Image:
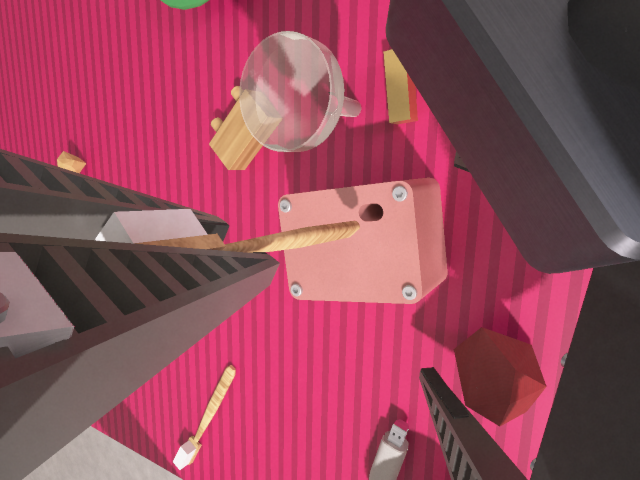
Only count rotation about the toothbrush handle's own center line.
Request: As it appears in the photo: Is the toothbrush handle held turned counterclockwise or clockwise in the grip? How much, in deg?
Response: Clockwise, 23°
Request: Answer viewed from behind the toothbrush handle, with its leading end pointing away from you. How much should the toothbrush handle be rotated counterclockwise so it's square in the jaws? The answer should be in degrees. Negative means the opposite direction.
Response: 23
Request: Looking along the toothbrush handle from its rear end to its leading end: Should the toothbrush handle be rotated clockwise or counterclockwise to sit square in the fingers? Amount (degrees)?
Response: Counterclockwise, 23°
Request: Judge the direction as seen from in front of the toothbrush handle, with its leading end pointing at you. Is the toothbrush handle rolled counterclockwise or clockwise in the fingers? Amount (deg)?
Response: Counterclockwise, 23°
